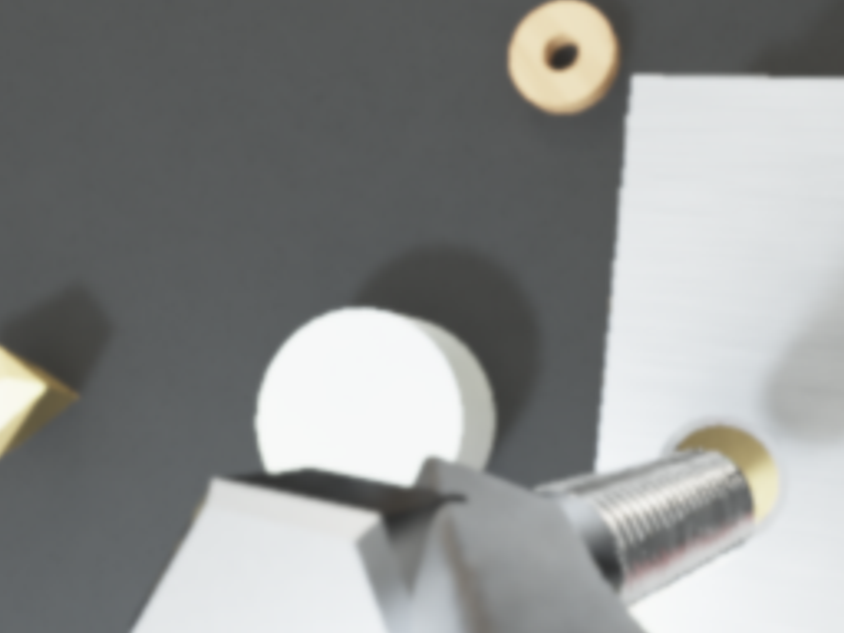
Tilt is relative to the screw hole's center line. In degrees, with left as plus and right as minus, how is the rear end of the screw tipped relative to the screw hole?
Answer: +10°
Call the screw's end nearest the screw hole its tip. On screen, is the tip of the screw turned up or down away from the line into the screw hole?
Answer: down
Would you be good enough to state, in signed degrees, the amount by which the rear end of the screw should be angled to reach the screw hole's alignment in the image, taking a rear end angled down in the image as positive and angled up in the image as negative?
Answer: +3°
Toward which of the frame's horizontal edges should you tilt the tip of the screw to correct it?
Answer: Toward the top edge
